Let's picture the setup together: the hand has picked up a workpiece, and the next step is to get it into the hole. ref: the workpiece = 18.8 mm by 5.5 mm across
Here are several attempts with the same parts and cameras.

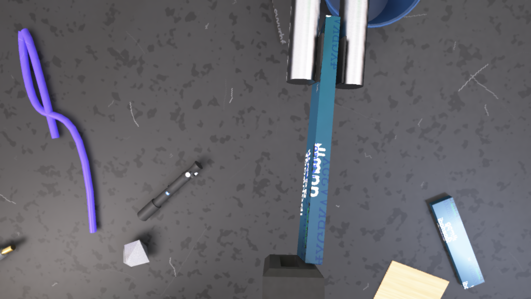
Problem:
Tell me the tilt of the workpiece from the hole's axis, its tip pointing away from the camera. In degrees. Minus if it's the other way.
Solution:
-3

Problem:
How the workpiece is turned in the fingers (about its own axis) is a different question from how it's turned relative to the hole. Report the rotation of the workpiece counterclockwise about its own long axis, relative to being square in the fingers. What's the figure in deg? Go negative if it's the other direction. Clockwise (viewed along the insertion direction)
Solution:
-10

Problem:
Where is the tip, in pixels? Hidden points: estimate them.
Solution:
(308, 259)

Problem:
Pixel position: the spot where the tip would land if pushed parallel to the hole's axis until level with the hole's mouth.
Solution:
(308, 261)

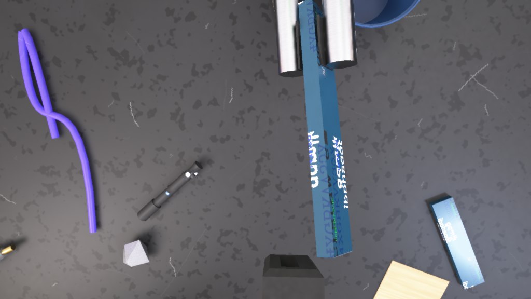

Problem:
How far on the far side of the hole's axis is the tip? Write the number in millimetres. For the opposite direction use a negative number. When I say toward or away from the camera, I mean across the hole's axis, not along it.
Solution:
-6.1

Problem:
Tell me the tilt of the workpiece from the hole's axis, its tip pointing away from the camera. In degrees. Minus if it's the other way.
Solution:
-3

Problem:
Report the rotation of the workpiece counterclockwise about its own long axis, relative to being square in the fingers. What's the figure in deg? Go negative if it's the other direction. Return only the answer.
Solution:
0

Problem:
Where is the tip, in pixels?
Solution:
(335, 254)

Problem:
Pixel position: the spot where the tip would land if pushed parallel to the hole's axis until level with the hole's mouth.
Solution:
(336, 266)

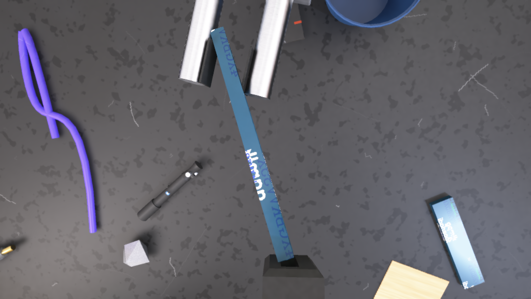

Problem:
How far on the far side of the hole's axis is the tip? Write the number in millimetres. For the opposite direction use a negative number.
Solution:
+3.0

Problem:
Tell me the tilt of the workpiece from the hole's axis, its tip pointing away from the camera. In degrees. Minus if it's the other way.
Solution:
-1

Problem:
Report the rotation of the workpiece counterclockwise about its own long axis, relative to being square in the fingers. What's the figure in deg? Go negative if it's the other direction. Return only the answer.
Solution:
-1

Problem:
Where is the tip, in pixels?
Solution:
(286, 256)

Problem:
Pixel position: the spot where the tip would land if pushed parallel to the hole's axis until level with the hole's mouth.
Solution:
(286, 259)

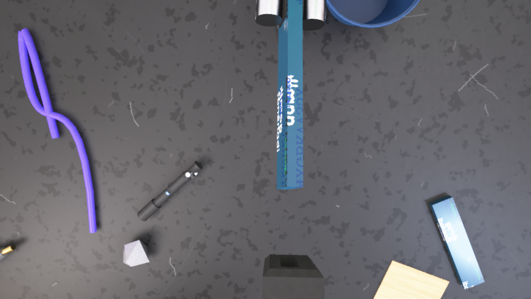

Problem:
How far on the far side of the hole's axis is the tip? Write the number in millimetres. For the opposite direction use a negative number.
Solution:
0.0

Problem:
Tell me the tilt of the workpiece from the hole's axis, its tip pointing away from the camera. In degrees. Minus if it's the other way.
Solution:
0

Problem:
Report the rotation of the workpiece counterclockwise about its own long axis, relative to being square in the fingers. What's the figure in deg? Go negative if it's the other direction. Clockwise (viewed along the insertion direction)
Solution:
0

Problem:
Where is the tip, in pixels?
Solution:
(288, 188)

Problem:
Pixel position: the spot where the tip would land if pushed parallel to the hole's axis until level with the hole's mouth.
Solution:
(288, 261)
